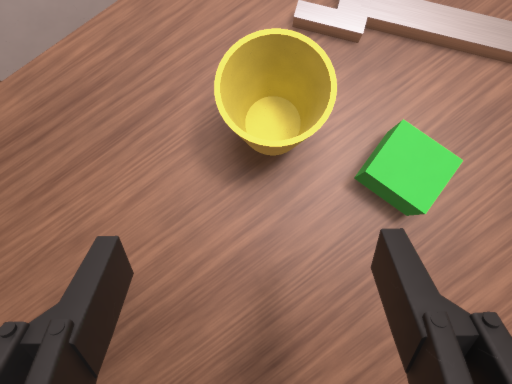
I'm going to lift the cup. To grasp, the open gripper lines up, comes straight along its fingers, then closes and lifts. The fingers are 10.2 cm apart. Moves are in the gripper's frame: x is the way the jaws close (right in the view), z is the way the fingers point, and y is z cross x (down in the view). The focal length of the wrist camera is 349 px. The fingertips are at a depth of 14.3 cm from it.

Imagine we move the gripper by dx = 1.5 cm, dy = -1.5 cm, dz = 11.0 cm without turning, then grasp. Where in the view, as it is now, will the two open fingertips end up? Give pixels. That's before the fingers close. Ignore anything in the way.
(194, 105) and (356, 99)

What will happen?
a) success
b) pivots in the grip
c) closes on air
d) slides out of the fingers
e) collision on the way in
a

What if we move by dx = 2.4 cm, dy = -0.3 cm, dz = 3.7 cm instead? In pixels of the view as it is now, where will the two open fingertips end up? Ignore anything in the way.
(196, 193) and (406, 187)

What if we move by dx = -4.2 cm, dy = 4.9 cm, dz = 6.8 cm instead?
(114, 227) and (269, 223)
